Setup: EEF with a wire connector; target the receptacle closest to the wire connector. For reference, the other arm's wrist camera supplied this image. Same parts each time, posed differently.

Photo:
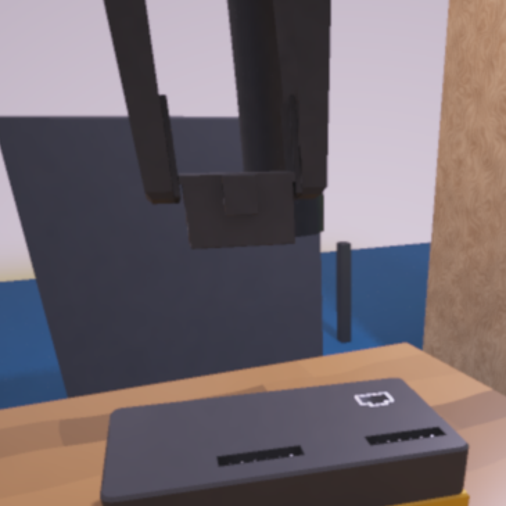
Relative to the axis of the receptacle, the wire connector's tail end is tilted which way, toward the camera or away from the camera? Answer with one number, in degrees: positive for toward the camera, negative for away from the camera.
0
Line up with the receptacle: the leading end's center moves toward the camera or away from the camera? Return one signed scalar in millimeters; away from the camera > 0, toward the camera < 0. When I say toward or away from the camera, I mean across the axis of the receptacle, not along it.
0.0
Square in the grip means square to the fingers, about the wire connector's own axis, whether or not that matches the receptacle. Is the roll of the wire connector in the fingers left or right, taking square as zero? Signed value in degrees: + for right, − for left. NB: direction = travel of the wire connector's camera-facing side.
0

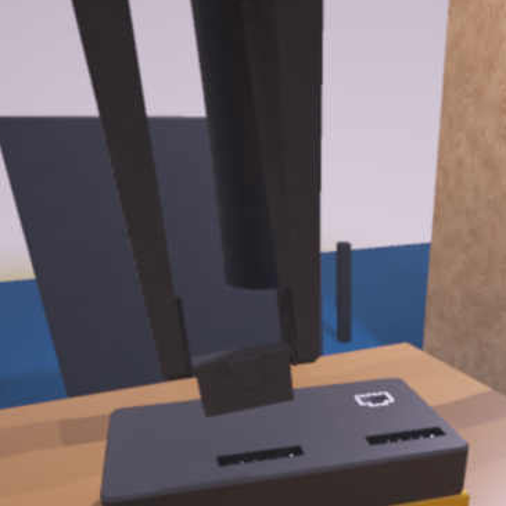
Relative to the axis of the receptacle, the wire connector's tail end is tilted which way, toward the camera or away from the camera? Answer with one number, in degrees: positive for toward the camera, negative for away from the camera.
5
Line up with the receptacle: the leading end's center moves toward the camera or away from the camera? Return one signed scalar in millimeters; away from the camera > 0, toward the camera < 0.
0.3
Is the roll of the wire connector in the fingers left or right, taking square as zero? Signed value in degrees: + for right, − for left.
0

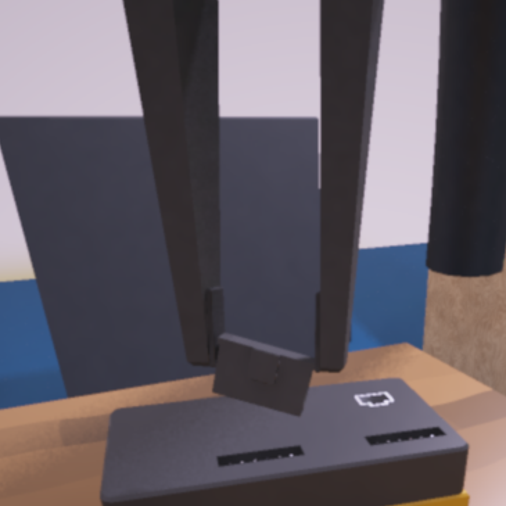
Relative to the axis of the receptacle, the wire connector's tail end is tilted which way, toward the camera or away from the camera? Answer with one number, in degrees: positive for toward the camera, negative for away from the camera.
-3
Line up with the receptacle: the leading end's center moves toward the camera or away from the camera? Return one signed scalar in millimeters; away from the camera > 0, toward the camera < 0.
2.5
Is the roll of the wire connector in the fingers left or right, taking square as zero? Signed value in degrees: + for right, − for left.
1
